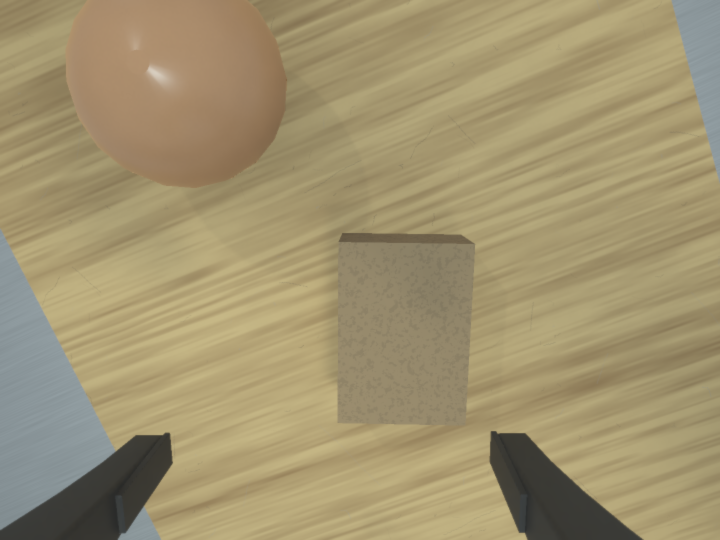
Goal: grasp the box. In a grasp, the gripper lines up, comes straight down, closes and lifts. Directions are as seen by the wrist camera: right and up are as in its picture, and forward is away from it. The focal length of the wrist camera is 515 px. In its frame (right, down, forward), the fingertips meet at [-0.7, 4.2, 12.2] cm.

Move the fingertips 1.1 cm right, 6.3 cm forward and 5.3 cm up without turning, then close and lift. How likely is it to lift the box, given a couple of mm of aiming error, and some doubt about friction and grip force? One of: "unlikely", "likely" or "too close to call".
too close to call
